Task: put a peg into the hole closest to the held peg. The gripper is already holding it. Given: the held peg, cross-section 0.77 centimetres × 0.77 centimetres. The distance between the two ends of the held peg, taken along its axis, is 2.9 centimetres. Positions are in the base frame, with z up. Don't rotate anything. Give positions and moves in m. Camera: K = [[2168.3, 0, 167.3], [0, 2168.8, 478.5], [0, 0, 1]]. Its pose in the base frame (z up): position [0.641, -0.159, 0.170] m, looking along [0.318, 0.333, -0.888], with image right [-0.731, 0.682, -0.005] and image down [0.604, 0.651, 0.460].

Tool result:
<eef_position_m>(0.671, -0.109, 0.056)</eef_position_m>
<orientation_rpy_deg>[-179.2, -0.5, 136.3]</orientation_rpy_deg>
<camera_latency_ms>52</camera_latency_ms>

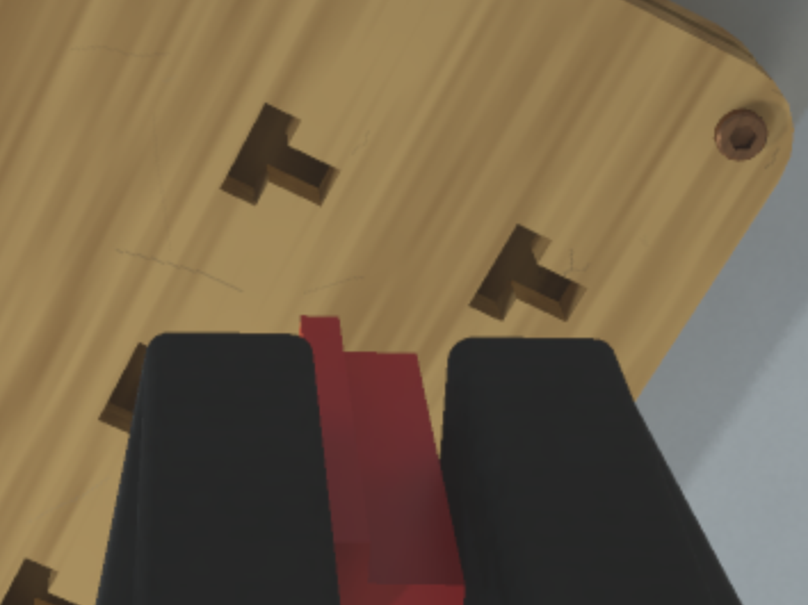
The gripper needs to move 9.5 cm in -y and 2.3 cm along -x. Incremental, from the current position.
(-0.023, -0.095, 0.000)
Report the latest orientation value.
[-179.2, -0.5, 136.3]
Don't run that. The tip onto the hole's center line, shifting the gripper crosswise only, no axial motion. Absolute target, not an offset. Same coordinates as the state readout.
(0.675, -0.108, 0.056)
